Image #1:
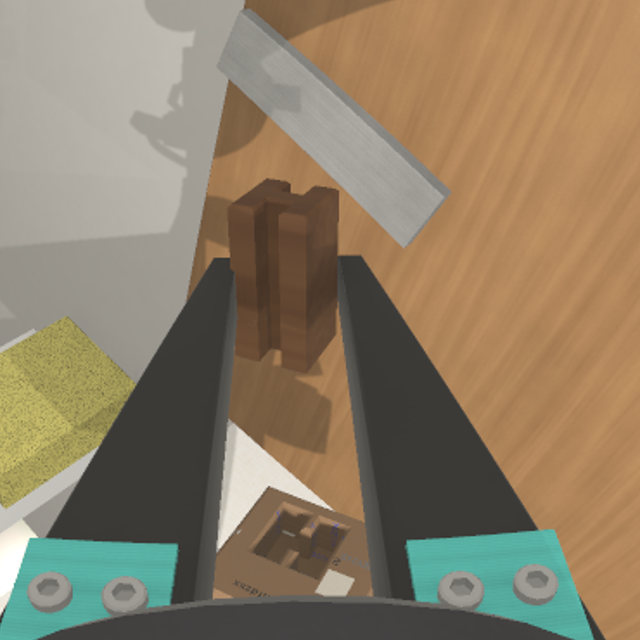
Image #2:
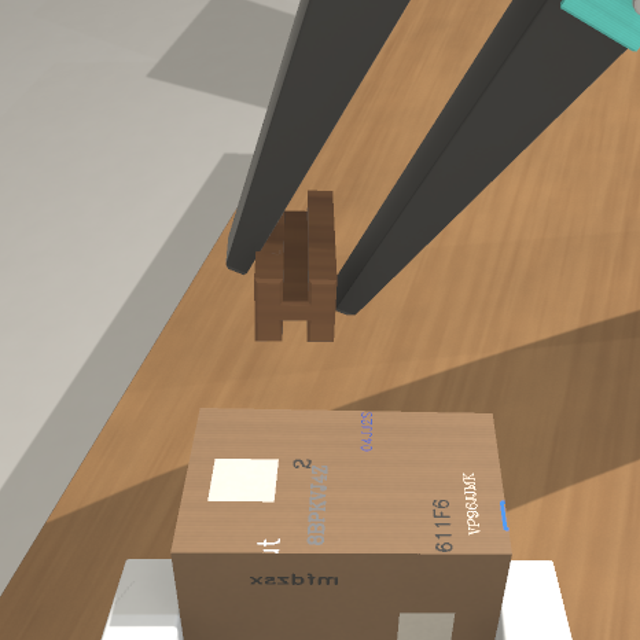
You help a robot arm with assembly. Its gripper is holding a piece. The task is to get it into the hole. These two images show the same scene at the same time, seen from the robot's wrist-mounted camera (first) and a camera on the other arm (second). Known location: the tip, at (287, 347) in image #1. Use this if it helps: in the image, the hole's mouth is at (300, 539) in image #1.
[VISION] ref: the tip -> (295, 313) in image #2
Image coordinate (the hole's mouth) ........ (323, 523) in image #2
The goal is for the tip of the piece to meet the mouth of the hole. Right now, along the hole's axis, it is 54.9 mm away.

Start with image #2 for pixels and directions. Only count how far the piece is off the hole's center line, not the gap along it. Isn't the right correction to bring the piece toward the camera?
Yes

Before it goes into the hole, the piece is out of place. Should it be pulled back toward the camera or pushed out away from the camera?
Pulled back

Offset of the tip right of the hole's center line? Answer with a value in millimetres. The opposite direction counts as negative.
-8

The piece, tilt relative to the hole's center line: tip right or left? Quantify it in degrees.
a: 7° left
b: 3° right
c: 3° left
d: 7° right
b

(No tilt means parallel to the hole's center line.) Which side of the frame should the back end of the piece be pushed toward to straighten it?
Right

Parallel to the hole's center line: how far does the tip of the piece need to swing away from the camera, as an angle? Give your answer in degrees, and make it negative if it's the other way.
0

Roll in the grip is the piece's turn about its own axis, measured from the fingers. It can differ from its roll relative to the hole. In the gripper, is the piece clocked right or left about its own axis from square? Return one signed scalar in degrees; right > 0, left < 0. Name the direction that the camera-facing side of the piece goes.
-25

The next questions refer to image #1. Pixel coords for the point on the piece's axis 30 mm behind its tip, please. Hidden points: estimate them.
(284, 216)

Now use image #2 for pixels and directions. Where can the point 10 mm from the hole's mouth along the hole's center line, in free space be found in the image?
(326, 473)

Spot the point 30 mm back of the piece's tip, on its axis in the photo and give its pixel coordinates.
(295, 228)

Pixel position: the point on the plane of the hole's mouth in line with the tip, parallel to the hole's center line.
(272, 534)

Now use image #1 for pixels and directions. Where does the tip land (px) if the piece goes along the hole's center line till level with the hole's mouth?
(277, 521)
